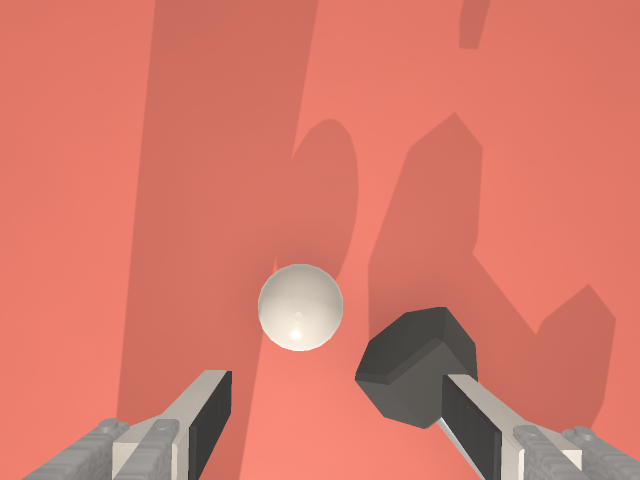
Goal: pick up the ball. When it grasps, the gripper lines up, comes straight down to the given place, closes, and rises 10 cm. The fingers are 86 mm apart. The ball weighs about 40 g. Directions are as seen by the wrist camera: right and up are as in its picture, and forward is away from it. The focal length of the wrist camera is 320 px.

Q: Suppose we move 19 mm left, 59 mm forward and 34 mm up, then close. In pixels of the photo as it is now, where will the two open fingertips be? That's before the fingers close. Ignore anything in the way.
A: (227, 287) and (372, 290)

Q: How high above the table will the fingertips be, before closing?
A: 26 mm

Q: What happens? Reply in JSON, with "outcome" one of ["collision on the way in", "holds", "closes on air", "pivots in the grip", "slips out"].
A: {"outcome": "holds"}

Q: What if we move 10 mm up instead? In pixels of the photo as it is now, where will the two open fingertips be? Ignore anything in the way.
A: (231, 368) and (441, 372)

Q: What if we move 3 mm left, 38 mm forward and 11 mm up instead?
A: (246, 336) and (409, 339)
